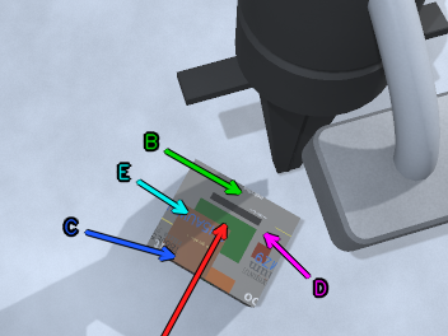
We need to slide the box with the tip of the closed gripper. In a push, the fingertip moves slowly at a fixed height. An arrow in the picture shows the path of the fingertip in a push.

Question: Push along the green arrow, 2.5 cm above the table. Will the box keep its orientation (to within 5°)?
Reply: No.
